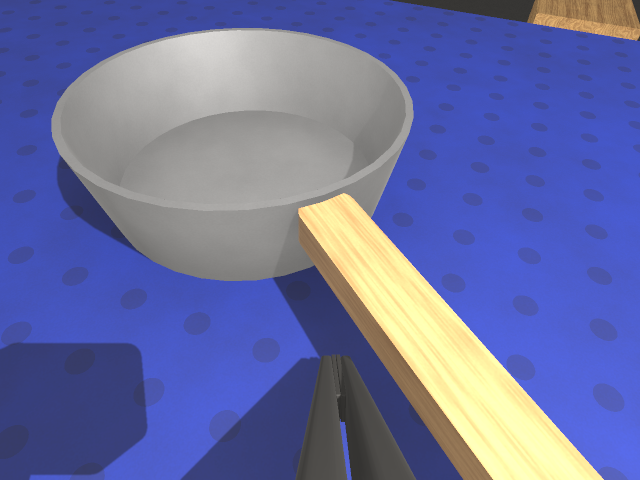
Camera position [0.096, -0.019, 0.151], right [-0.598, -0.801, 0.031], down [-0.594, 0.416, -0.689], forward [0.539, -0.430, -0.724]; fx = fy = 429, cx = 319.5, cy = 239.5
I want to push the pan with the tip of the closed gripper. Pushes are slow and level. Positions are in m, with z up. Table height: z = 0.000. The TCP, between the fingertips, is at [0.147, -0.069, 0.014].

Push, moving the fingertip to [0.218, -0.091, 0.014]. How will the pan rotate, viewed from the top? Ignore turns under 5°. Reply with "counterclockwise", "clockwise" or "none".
none

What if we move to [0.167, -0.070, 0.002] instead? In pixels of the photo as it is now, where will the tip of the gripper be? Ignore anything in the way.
[302, 339]

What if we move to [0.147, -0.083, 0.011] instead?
[364, 348]
